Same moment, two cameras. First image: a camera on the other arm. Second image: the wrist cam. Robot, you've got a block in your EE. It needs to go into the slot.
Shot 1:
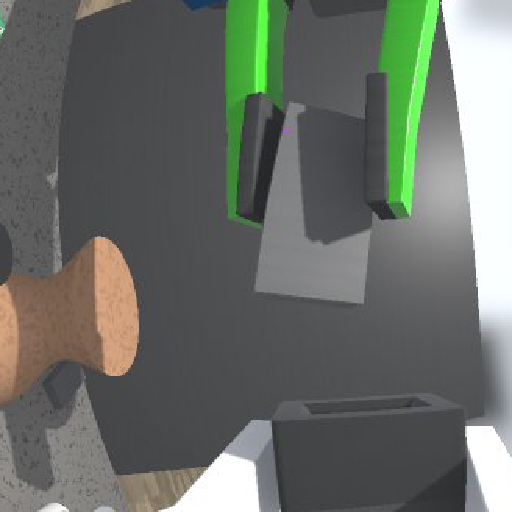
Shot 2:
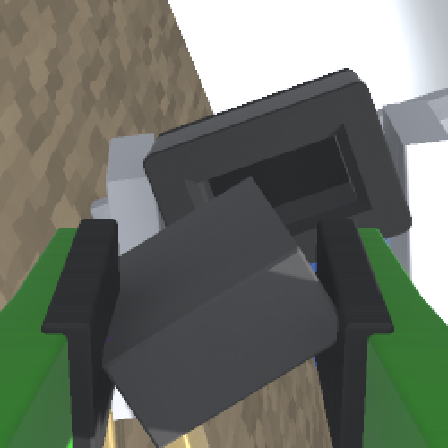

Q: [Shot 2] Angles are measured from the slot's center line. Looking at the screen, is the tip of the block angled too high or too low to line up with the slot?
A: Too low

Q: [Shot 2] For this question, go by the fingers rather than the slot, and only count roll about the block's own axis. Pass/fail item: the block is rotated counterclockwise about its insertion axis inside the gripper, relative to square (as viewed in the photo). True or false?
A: True

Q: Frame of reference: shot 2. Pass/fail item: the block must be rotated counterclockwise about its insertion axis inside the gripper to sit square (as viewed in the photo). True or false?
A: False

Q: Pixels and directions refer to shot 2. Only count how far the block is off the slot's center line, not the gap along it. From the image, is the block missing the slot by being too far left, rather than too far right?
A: Yes

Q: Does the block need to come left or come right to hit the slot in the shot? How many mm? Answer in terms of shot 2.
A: Right, 13.0 mm

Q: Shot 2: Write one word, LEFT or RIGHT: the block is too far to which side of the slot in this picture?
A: LEFT

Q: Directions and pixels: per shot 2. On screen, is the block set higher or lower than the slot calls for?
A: lower

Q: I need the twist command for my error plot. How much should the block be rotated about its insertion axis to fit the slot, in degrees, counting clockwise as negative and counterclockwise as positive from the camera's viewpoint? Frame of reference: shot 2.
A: -11°

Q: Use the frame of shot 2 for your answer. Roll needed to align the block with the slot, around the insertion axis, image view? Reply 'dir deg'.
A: cw 11

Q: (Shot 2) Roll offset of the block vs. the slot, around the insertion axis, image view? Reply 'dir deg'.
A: ccw 11

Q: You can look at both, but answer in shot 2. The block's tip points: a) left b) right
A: a

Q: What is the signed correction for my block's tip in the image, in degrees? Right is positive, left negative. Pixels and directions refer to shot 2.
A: 7°
